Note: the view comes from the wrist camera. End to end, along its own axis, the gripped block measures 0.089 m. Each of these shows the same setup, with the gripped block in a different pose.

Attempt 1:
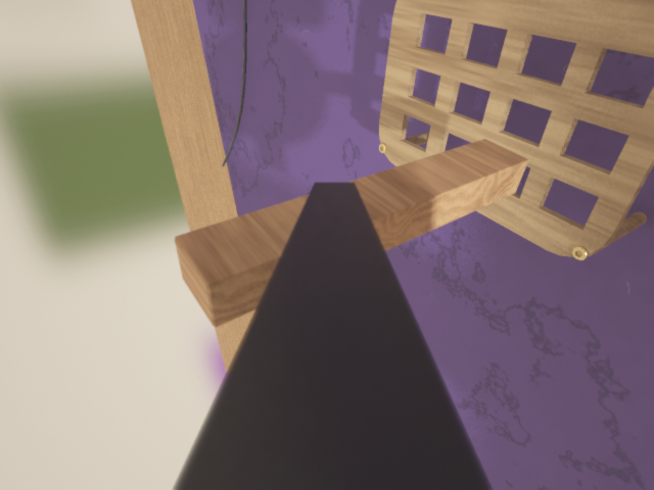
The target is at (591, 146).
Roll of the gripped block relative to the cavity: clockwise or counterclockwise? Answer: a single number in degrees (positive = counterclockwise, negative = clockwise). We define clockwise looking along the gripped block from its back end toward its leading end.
-3
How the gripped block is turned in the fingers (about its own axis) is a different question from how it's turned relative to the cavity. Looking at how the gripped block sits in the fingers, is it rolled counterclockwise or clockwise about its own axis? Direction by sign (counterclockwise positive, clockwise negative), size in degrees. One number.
-8
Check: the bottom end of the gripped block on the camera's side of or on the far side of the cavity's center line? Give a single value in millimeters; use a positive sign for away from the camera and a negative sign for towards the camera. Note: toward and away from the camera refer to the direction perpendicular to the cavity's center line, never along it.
9.9
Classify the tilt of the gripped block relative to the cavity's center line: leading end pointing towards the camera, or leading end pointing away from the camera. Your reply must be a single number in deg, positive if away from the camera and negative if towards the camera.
0
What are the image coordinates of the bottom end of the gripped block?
(500, 165)
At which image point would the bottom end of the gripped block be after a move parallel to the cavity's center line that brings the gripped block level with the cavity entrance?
(557, 147)

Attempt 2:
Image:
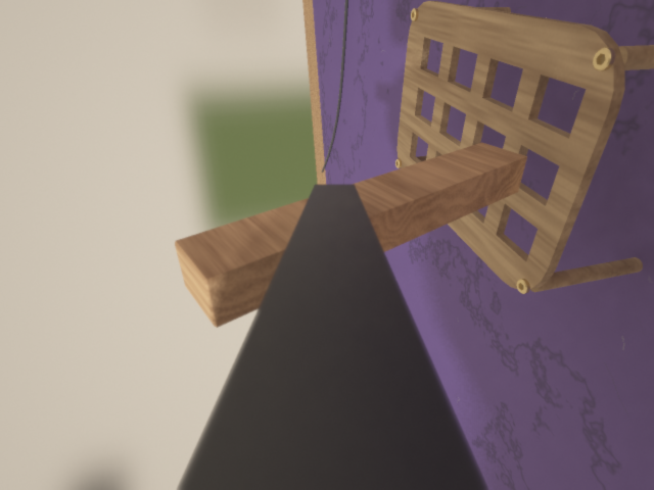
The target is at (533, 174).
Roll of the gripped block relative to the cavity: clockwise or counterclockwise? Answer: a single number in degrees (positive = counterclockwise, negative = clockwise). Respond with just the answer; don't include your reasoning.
2
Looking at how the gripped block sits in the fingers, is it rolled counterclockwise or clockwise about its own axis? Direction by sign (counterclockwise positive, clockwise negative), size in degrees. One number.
0
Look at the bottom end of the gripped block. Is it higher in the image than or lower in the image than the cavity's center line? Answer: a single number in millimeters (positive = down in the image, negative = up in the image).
-3.3
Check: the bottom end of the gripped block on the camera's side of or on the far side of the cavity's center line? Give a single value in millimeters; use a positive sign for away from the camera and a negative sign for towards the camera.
1.6
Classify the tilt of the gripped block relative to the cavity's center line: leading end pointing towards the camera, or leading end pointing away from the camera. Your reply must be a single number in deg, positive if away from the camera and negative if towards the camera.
19
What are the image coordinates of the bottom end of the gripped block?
(500, 166)
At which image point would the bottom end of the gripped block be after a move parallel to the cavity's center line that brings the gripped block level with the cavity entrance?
(528, 163)

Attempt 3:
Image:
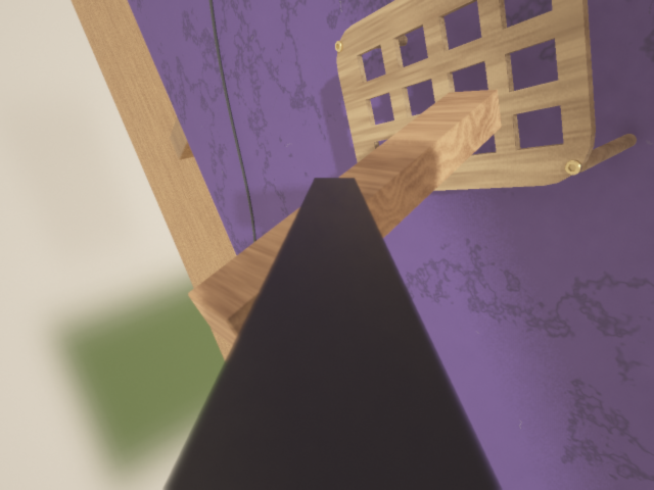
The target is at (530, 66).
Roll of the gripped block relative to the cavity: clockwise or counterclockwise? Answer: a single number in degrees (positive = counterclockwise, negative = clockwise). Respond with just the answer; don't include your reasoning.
-11
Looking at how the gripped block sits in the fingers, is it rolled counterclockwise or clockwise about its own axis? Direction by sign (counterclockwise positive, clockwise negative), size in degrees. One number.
12
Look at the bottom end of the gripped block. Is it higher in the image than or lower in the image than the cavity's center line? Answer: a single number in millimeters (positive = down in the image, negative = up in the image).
8.3
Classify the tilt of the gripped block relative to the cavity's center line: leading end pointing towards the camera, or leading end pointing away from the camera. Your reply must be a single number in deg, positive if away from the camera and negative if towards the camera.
2
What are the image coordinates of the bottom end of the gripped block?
(475, 108)
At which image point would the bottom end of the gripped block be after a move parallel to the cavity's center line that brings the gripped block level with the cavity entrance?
(534, 93)

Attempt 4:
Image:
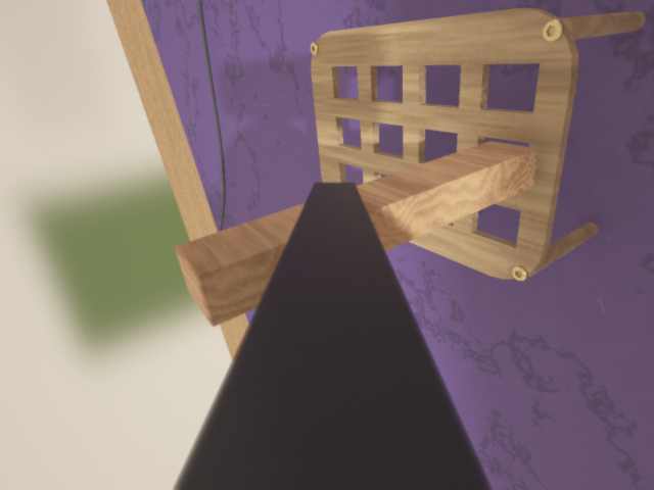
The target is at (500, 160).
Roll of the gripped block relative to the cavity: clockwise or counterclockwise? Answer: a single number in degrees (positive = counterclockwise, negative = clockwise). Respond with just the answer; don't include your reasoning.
0
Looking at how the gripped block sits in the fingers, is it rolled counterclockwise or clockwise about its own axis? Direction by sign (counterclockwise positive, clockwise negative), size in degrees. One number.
8
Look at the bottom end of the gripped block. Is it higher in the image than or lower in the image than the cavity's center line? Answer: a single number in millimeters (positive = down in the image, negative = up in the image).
1.8
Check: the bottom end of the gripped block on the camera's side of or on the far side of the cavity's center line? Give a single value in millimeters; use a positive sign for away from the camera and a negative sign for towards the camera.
-4.4
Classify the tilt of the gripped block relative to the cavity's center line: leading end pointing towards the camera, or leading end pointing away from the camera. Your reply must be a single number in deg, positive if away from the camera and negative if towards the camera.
-4
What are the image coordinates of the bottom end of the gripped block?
(512, 162)
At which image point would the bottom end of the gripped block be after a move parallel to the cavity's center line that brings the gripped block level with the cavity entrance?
(515, 161)

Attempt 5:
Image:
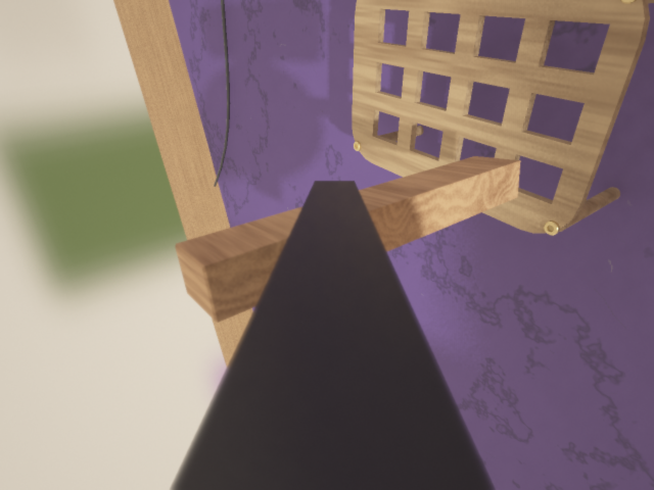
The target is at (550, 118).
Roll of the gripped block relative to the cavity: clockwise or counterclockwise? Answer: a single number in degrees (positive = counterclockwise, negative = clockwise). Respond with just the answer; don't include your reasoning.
11
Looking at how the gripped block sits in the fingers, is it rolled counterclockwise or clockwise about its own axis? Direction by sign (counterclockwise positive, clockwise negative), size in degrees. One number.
11
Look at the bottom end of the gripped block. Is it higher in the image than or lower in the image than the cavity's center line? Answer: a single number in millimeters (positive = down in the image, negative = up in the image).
10.5
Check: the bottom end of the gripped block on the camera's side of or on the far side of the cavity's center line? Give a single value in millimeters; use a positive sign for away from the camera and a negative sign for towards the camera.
7.1
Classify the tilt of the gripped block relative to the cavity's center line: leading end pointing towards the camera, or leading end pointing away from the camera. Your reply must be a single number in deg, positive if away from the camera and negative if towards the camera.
1
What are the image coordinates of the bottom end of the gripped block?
(496, 175)
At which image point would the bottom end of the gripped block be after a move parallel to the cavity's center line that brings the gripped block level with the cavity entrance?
(538, 159)

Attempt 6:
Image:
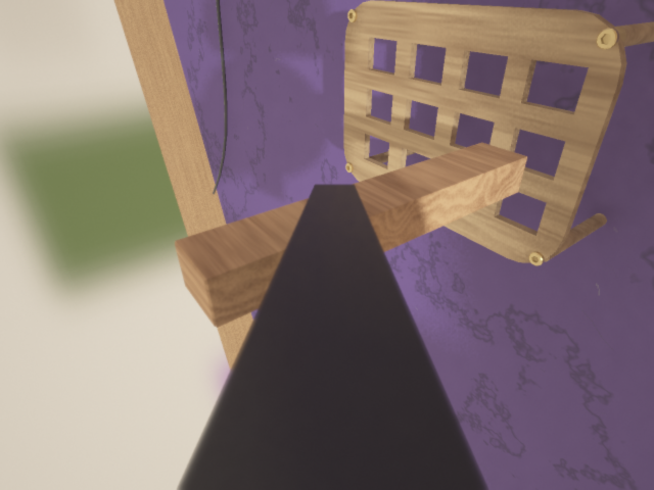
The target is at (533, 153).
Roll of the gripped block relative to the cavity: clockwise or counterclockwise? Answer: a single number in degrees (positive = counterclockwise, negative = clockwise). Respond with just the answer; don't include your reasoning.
0
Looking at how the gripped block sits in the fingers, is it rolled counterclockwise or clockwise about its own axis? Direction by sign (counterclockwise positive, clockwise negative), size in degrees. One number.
0
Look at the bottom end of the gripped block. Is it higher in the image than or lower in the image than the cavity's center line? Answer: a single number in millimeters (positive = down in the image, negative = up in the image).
0.0
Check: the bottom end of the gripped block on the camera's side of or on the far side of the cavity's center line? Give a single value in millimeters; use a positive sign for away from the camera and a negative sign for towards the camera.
0.0
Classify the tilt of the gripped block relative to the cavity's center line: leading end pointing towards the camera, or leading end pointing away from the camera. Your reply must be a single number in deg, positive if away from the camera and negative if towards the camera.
0
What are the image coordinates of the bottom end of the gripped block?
(500, 166)
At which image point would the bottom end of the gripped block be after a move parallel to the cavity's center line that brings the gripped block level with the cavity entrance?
(533, 153)

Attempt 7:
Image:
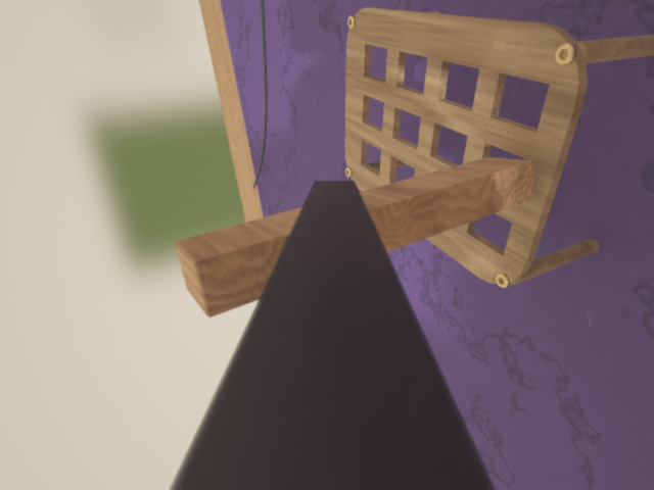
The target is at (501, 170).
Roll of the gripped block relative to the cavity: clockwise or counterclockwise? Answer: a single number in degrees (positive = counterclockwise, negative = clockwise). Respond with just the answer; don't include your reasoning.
14
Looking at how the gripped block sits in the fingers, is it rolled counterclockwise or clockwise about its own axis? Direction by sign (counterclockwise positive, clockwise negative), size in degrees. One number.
13
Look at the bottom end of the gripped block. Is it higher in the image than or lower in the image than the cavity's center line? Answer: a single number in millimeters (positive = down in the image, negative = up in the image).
2.4
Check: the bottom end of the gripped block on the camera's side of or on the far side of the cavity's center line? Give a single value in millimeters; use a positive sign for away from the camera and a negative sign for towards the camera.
-4.7
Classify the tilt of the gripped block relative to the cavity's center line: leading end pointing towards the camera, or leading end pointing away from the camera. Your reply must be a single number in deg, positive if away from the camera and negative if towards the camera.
5
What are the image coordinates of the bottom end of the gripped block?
(511, 177)
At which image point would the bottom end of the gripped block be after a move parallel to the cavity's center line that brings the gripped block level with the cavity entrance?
(516, 175)

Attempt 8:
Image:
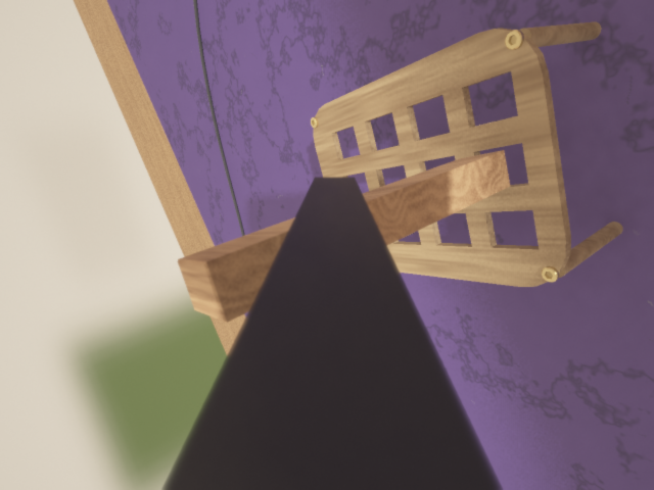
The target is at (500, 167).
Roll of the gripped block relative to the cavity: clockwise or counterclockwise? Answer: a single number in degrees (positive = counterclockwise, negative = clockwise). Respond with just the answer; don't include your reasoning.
0
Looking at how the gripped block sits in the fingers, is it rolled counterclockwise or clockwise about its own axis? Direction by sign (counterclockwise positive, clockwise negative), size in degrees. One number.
25
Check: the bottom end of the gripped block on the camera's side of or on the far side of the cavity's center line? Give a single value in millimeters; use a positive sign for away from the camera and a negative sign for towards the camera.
1.8
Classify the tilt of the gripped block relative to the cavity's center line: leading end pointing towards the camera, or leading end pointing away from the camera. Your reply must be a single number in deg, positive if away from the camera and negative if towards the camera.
3
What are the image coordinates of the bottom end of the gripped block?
(484, 171)
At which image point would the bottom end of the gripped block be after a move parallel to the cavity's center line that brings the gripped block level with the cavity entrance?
(494, 167)
